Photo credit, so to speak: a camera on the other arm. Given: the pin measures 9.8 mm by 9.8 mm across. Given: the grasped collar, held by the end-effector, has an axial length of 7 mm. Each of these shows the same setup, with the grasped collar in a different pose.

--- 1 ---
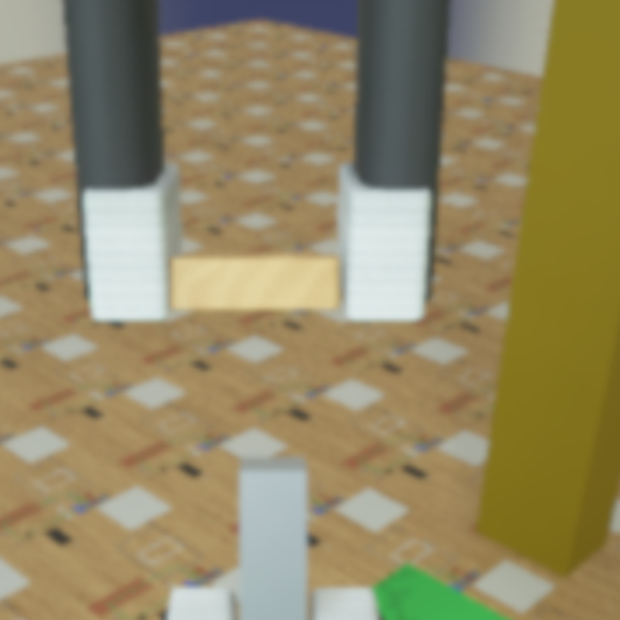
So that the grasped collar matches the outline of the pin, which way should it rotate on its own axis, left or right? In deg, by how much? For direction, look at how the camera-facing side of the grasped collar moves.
3° right
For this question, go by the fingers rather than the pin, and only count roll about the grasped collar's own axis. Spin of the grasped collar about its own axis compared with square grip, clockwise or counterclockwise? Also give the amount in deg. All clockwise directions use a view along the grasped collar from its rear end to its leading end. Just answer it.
3° clockwise
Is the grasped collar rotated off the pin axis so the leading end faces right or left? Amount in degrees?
0°
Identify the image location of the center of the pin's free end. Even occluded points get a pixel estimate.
(273, 463)

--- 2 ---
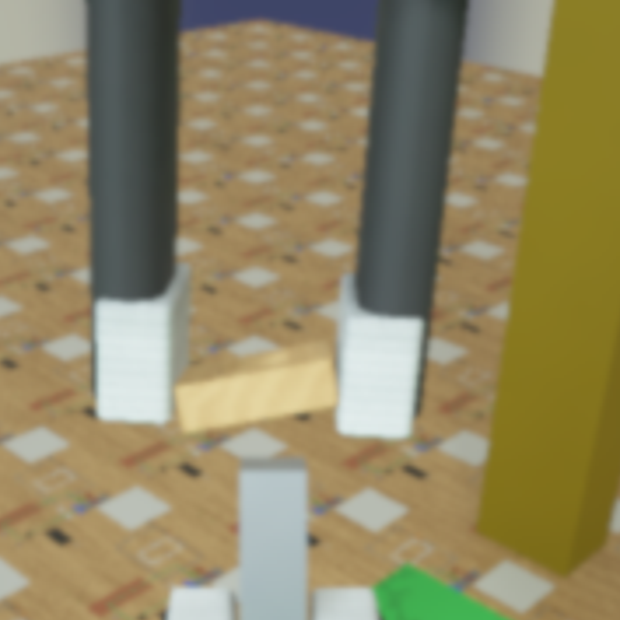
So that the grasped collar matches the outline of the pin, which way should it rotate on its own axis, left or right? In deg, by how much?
0°
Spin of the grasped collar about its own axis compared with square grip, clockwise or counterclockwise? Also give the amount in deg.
1° counterclockwise
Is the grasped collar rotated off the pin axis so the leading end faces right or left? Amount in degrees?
10° right
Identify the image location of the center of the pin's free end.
(273, 463)

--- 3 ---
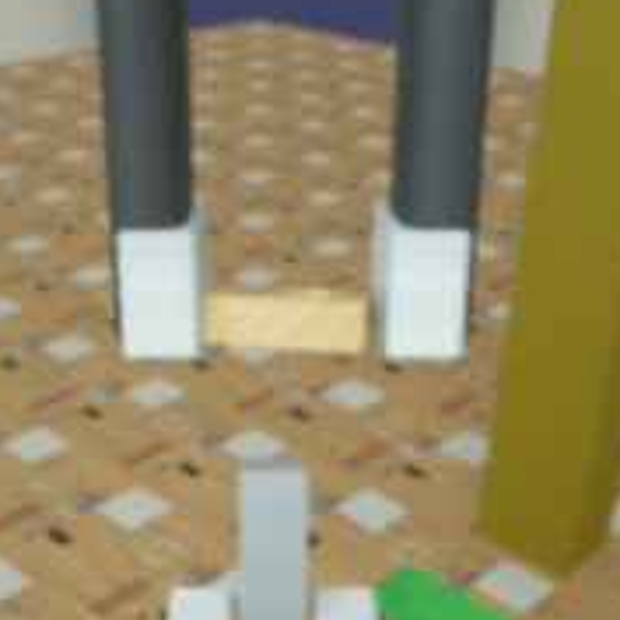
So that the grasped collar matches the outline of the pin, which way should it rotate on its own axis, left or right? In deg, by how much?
8° right
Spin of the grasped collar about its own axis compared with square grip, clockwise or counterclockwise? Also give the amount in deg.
8° clockwise
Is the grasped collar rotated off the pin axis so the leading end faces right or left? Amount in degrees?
2° left
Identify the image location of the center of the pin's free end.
(273, 463)
